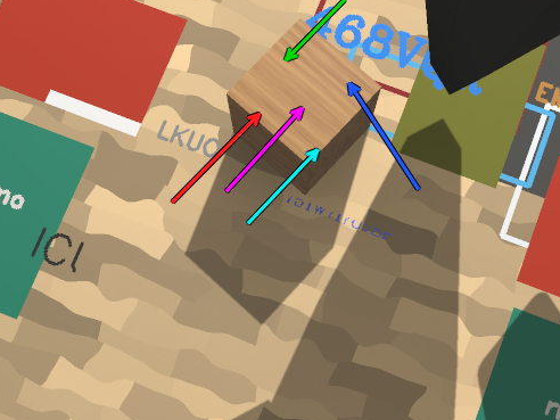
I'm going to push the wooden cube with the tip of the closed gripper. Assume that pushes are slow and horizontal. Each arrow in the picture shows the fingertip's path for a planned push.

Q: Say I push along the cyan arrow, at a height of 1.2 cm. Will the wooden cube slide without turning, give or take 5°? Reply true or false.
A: false
